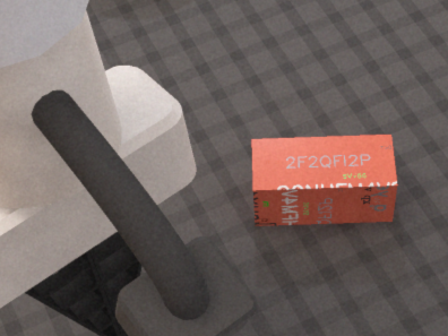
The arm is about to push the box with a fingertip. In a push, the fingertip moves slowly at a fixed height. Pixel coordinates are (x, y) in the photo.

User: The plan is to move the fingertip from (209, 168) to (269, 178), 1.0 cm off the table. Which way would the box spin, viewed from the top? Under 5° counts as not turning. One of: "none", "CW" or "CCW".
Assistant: none
